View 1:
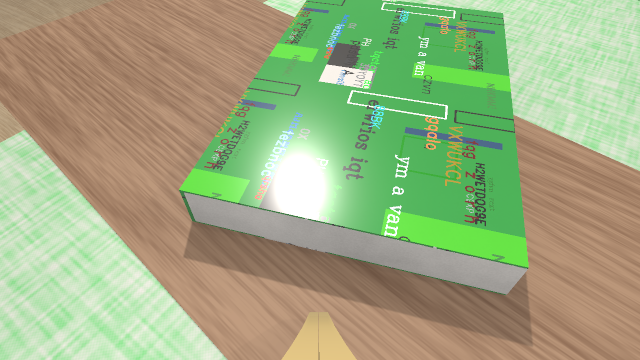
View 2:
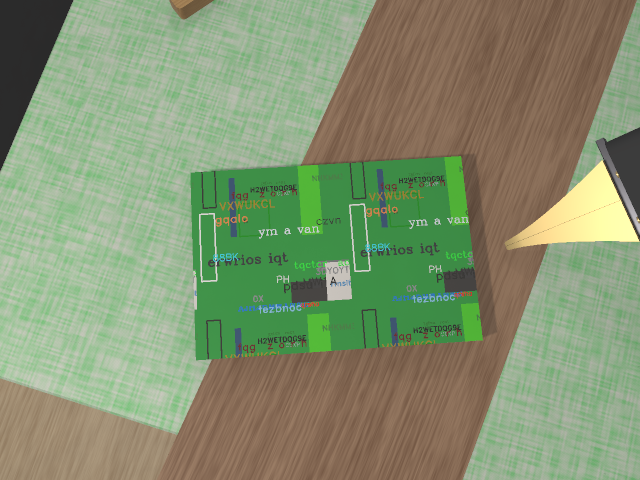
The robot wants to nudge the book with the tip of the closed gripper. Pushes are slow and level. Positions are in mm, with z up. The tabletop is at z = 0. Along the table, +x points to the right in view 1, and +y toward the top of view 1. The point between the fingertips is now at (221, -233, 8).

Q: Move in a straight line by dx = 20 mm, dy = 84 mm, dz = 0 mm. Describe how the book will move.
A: It slides along with almost no turn.

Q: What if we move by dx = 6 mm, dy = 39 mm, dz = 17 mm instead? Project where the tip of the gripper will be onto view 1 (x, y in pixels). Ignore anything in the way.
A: (334, 205)

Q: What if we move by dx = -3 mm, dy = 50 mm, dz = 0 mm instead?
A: (312, 210)

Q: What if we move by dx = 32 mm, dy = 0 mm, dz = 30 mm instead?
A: (420, 279)

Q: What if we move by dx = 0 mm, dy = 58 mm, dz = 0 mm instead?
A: (319, 197)

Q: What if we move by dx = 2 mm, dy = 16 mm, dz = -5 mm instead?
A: (322, 283)
